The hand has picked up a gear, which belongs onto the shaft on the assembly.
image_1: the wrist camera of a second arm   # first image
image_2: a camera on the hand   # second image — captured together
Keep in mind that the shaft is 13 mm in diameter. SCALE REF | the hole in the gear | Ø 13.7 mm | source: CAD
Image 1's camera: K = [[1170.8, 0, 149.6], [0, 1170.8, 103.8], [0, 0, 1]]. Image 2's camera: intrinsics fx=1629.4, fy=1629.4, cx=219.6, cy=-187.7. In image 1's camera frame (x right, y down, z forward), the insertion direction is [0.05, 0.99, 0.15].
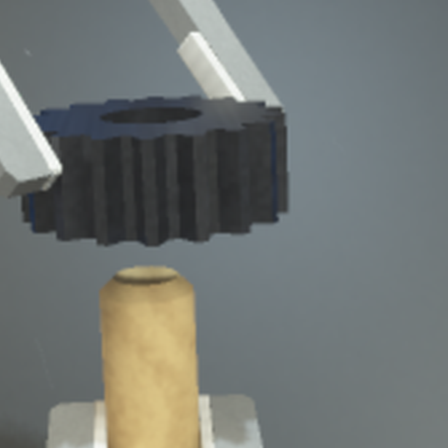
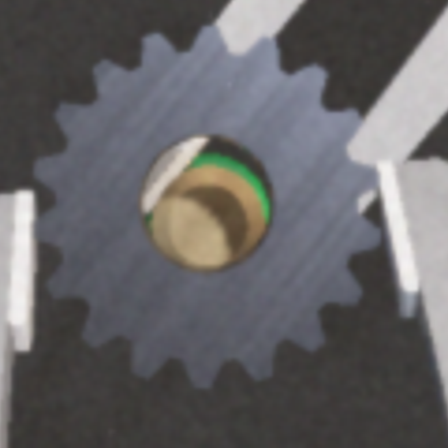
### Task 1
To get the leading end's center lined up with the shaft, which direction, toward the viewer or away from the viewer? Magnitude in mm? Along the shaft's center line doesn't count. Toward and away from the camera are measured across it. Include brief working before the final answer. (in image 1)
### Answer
Leading end at [155, 210], shaft at [145, 275]
Gap along the axis ≈ 9.4 mm
Pushed straight on, it lands at [158, 278]
Its miss has a component of 4.0 px toward the viewer
Scale that way ≈ 2.15 px/mm
Offset = 4.0 / 2.15 = 1.9 mm
So: away, 1.9 mm
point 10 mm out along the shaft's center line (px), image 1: [142, 204]
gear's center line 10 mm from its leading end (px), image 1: [152, 137]
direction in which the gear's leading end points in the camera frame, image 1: [0.05, 0.99, 0.15]
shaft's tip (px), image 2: [208, 224]
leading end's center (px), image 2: [206, 202]
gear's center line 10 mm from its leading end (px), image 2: [206, 202]
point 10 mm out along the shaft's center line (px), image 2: [208, 226]
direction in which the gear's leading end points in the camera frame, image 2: [-0.01, 0.23, 0.97]
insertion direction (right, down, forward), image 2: [-0.01, 0.23, 0.97]
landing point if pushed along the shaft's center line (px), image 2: [206, 201]

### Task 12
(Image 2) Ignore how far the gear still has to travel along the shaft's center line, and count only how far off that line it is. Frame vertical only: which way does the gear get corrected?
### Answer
Toward the bottom

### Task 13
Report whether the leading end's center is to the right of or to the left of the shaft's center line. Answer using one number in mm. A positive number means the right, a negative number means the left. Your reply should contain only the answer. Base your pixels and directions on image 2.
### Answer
-0.2
